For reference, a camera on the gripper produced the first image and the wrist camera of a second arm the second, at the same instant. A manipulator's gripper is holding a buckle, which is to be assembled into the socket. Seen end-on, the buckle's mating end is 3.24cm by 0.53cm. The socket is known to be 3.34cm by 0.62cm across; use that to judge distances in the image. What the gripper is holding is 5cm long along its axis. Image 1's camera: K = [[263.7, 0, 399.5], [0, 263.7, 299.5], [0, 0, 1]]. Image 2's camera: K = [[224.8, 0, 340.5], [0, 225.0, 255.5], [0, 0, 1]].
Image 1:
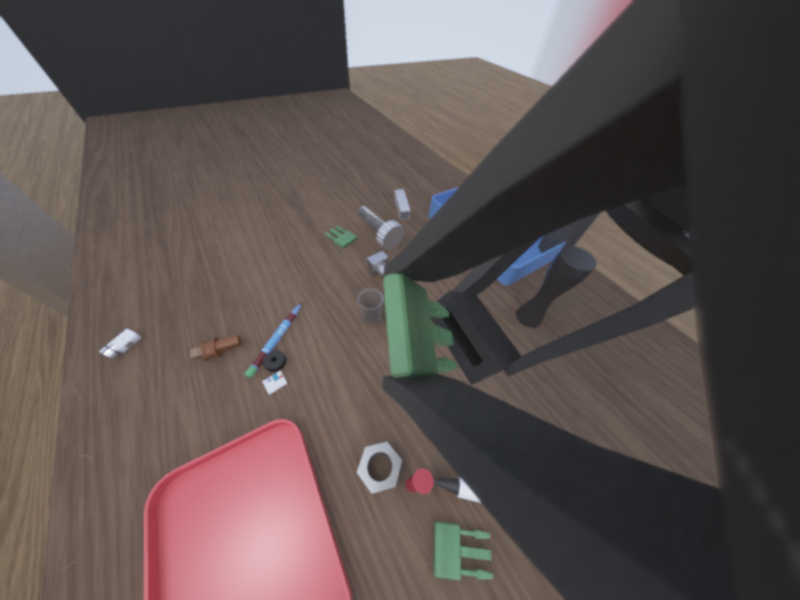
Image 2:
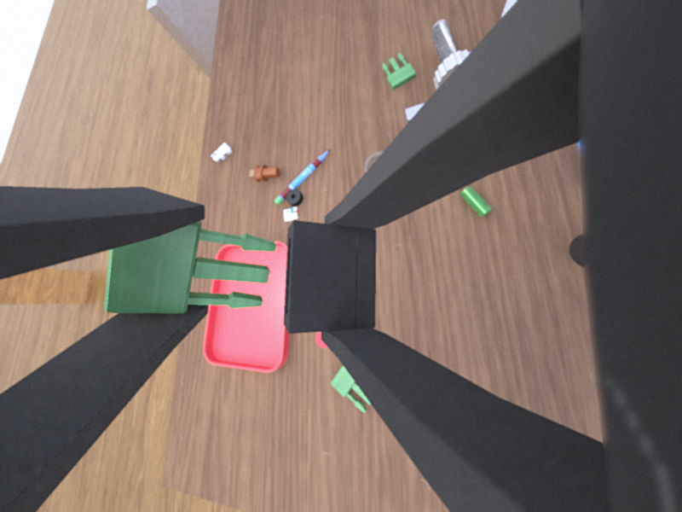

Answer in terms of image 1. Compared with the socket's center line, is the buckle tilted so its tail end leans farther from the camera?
No
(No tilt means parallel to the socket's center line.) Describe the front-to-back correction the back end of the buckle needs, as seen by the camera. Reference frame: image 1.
Leaning away from the camera
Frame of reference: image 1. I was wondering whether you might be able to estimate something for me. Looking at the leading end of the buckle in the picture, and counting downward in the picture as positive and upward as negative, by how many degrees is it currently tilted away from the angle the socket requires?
+9.4°
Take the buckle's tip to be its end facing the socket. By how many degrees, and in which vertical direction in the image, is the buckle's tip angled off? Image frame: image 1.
9.4° down
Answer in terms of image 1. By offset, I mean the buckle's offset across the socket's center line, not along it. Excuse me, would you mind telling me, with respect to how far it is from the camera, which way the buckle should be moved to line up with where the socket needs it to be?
Nearer the camera
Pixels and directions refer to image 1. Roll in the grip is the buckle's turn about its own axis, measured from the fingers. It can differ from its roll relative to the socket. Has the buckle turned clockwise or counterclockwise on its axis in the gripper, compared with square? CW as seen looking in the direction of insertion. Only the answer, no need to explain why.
Counterclockwise
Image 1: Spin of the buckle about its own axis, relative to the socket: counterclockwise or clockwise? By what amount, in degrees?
Clockwise, 22.1°
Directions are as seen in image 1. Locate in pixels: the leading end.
(447, 339)
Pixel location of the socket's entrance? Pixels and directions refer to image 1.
(459, 336)
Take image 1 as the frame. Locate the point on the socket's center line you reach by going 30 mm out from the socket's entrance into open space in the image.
(428, 338)
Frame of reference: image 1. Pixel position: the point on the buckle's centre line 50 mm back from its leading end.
(395, 320)
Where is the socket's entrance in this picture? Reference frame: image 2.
(288, 275)
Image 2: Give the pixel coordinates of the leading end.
(268, 274)
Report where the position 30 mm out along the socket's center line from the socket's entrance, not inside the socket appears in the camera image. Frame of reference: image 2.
(211, 273)
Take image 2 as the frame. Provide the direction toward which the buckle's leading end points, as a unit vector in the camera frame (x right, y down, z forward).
[0.84, 0.15, 0.53]
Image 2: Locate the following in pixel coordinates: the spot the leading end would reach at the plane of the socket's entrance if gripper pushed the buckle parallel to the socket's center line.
(287, 275)
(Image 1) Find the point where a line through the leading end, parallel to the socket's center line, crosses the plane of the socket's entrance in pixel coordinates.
(455, 338)
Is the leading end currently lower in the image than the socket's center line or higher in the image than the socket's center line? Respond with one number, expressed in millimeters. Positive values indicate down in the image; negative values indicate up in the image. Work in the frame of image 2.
-0.2
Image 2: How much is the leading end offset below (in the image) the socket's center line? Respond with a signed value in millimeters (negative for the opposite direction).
-0.2
